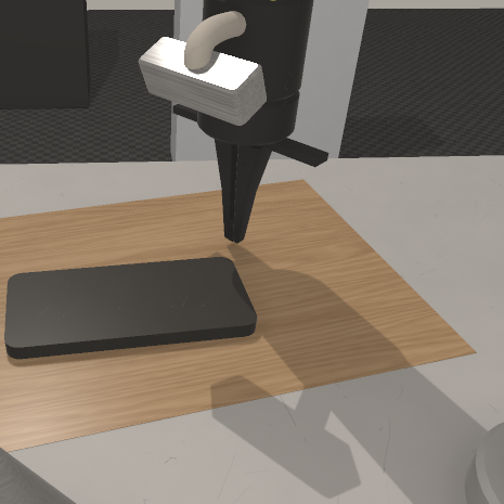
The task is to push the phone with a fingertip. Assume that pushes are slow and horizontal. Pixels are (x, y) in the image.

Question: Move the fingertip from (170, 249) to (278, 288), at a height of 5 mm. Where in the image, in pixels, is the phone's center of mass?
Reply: (128, 303)

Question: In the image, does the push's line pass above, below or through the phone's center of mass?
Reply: Above it

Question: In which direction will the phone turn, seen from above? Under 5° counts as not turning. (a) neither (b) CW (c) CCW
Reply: b
